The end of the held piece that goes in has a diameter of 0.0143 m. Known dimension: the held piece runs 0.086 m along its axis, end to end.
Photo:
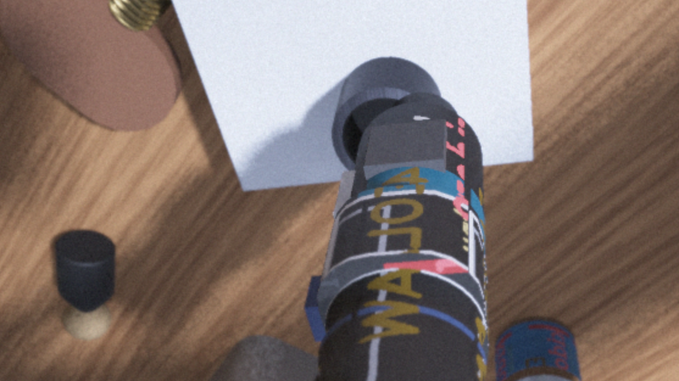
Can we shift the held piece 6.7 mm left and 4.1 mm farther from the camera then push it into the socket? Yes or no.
Yes. It's already straight, so go ahead.
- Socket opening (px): [386, 139]
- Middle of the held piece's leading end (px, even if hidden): [423, 126]
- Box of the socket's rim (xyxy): [344, 100, 429, 175]
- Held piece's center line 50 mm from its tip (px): [407, 302]
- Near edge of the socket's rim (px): [390, 100]
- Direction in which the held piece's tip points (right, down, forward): [0.04, -0.70, 0.72]
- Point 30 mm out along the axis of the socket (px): [374, 232]
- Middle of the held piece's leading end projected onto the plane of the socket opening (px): [423, 124]
